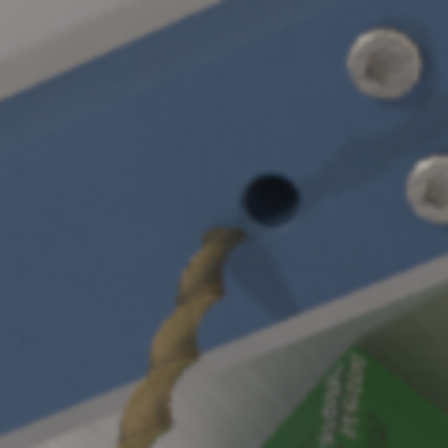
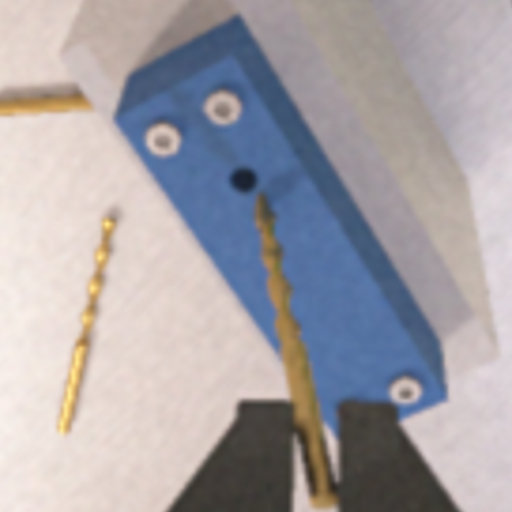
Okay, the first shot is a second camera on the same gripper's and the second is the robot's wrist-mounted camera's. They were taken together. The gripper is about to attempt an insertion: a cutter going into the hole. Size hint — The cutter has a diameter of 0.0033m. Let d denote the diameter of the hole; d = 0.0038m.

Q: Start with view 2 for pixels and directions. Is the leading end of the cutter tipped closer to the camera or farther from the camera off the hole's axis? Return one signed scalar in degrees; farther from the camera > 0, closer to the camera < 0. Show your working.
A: Leading end at (262, 201)
50 mm back along its center line: (314, 451)
If it were straight, that would be at (242, 418)
The difference has a component of 30.6 px farther from the camera
At about 7.17 px/mm, that's 30.6 / 7.17 = 4.3 mm
Its rear end leans asin(4.3 / 50) = 5° that way, so its leading end points closer to the camera
So: -5

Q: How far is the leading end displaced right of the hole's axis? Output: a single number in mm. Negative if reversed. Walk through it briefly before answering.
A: Leading end at (262, 201), hole at (244, 181)
Gap along the axis ≈ 0.4 mm
Pushed straight in, it lands at (263, 200)
Its miss has a component of 21.0 px right
Scale that way ≈ 7.18 px/mm
Offset = 21.0 / 7.18 = 2.9 mm
So: +2.9

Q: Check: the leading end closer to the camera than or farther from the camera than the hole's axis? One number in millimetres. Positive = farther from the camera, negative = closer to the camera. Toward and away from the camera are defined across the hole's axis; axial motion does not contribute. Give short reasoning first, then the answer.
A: View 2: leading end at (262, 201), hole at (244, 181)
View 1: leading end at (224, 236), hole at (271, 202)
Let g be the gap along the axis, d the offset away from view 2's camera, and s the offset to the right in view 2
s ≈ 2.9 mm
In view 2 it looks 2.5 mm out along the axis: 0.46 g + 0.89 d - 0.02 s = 2.5
In view 1 it looks -2.7 mm across the axis (right is positive): -1.0 d = -2.7
Solving: g = 0.3 mm, d = 2.7 mm
So: +2.7
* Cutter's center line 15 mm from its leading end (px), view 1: (177, 348)
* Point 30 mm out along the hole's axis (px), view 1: (234, 378)
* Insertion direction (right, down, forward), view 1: [0.14, -0.43, 0.89]
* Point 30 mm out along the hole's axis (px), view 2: (230, 295)
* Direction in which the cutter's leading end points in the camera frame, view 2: [-0.15, -0.64, 0.76]
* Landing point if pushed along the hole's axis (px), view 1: (225, 234)
